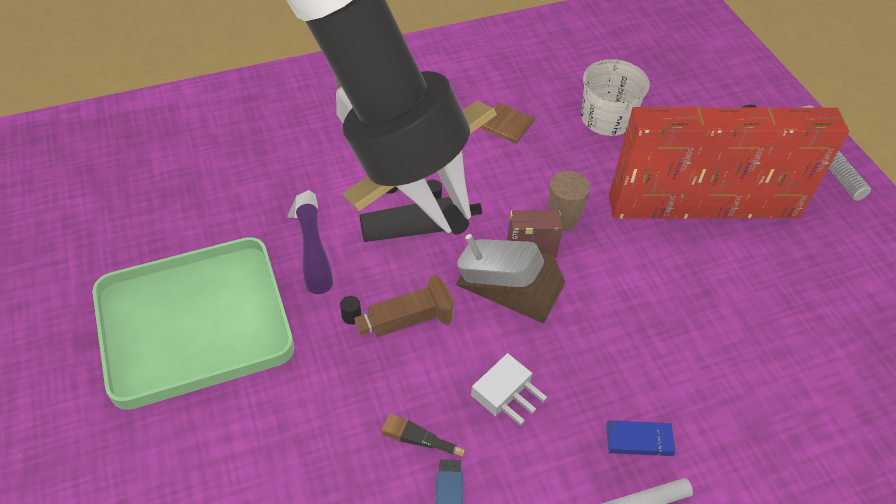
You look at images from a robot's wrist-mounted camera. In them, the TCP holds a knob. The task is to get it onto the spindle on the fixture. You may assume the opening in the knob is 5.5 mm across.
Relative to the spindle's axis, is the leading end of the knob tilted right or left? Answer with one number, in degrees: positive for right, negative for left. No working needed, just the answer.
10

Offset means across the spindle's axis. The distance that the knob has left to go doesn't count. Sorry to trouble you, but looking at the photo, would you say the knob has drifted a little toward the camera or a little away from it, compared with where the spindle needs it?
away

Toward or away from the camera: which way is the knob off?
Away from the camera

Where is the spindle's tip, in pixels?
(468, 236)

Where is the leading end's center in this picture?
(460, 227)

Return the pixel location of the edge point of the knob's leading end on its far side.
(458, 222)

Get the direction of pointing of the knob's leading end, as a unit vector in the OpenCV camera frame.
[0.53, 0.61, 0.59]

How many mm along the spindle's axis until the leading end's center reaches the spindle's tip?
8.1 mm

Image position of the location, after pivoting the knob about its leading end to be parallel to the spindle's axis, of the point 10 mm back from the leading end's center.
(455, 217)

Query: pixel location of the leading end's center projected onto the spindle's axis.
(464, 228)

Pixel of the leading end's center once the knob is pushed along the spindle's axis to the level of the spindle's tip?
(465, 235)
